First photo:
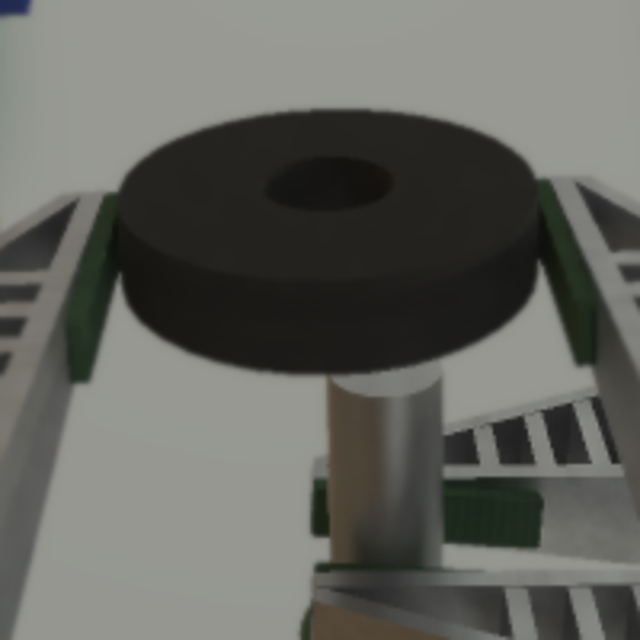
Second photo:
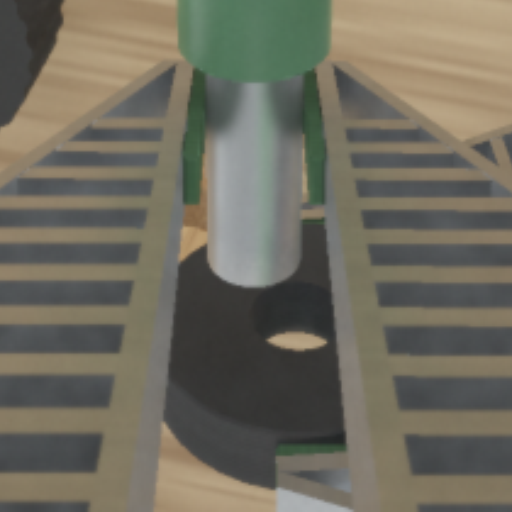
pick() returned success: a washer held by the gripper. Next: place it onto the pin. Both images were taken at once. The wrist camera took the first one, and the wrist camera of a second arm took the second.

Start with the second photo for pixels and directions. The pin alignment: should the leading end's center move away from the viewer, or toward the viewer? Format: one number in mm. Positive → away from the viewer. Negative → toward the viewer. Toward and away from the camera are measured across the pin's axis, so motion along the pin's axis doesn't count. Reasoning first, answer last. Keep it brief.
The second photo: leading end at (297,314), pin at (254,255)
The first photo: leading end at (329,268), pin at (384,365)
Let g be the gap along the axis, d the offset away from the second photo's camera, and s the offset to the right in the second photo
s ≈ 4.5 mm
In the second photo it looks 5.8 mm out along the axis: 0.79 g - 0.61 d + 0.01 s = 5.8
In the first photo it looks -4.0 mm across the axis (right is positive): -1.0 d + 0.07 s = -4.0
Solving: g = 10.6 mm, d = 4.3 mm
So: -4.3
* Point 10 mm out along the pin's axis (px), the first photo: (383,248)
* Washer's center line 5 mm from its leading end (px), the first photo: (327,206)
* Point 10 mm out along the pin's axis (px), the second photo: (253,337)
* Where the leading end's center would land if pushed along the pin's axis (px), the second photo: (298,228)
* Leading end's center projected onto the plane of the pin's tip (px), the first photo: (332,398)
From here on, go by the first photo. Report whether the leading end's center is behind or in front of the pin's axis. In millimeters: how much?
In front, 4.7 mm
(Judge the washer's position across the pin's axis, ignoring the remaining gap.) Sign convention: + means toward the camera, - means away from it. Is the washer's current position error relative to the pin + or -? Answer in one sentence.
The error is +.
